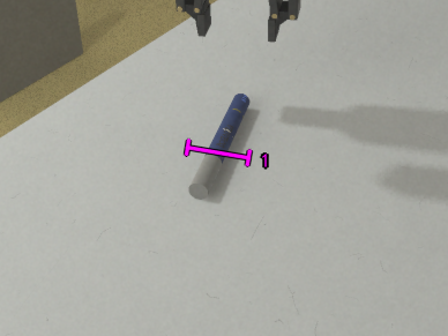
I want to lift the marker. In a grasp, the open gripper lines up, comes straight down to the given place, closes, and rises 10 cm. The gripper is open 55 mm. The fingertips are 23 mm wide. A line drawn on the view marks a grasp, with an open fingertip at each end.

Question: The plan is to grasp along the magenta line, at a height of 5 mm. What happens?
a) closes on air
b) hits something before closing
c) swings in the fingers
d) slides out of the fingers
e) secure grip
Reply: e
